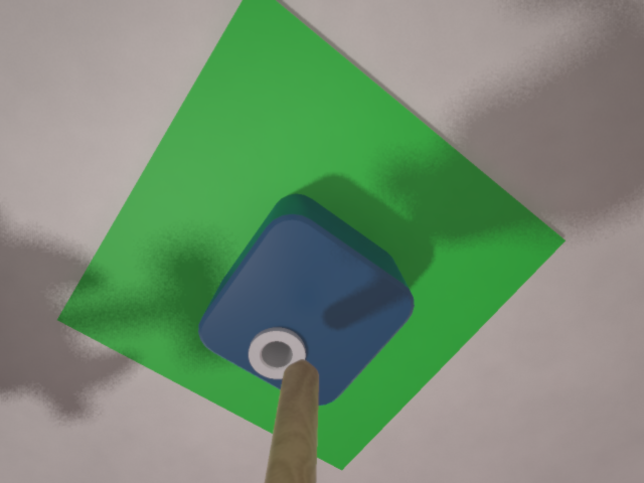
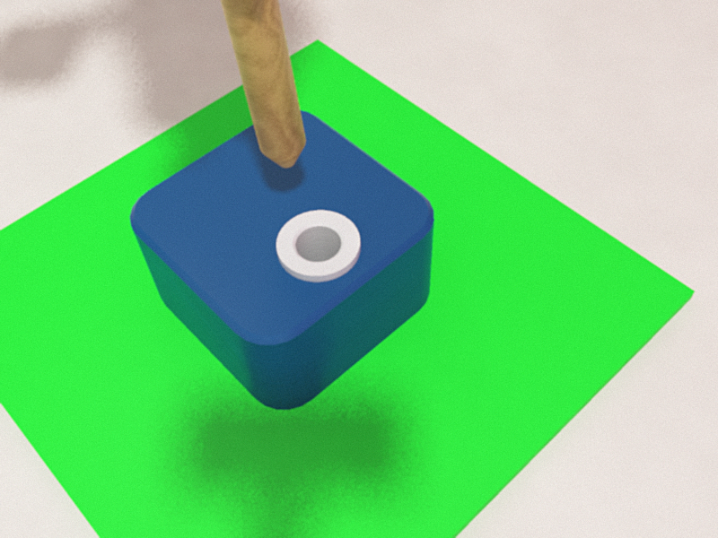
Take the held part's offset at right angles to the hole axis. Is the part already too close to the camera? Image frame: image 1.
Yes

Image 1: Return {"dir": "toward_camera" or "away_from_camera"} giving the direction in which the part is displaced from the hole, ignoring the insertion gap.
{"dir": "toward_camera"}

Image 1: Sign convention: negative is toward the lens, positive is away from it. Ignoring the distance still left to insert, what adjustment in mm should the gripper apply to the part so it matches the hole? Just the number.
11.1

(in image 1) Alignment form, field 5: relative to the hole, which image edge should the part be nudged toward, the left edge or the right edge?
Left edge

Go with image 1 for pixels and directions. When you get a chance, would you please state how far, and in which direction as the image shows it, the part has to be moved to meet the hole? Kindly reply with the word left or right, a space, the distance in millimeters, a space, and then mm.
left 10.3 mm

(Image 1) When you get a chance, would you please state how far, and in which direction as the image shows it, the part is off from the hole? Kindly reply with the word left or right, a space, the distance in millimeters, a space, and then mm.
right 10.3 mm

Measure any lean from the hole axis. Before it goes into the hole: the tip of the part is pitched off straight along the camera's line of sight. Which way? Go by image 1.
Away from the lens

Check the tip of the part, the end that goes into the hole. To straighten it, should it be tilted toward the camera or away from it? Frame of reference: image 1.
Toward the camera

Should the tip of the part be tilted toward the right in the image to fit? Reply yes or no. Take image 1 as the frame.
no

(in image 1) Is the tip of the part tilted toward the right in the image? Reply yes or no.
yes
